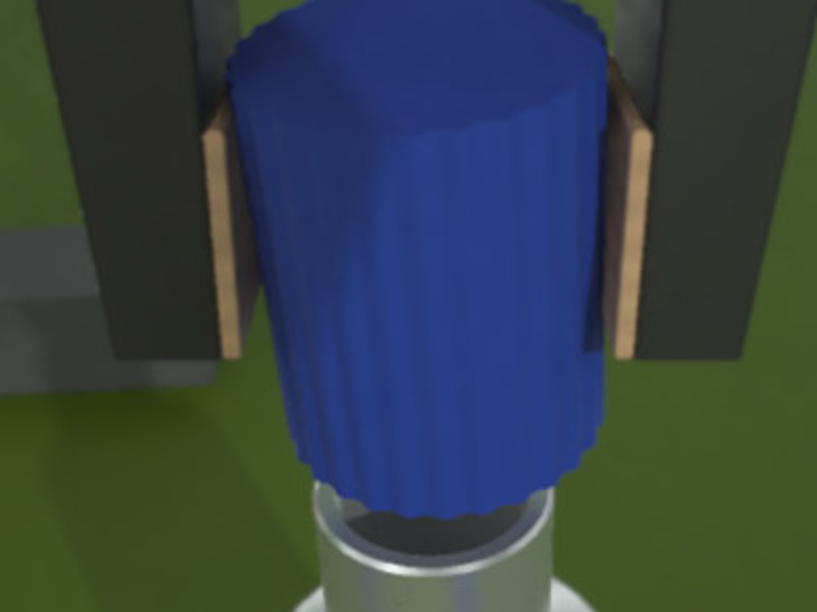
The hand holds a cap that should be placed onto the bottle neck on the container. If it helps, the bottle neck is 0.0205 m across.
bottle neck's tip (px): (432, 486)
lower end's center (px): (445, 405)
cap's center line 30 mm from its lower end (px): (416, 65)
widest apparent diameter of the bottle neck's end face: 230 px
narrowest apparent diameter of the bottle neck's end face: 151 px
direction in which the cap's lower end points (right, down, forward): [0.07, 0.82, 0.56]
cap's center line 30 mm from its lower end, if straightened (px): (432, 54)
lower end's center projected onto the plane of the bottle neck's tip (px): (448, 486)

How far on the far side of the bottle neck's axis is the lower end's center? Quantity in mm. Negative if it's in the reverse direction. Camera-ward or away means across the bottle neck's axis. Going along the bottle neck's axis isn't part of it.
0

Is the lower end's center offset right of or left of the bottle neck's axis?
right

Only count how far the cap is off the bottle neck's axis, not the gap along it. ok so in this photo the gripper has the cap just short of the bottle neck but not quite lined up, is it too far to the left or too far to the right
too far to the right

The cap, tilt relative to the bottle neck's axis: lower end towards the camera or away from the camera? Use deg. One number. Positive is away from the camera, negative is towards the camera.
3

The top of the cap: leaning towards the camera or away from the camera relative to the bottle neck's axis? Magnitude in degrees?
towards, 3°

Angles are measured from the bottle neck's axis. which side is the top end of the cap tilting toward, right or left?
left
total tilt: 4°
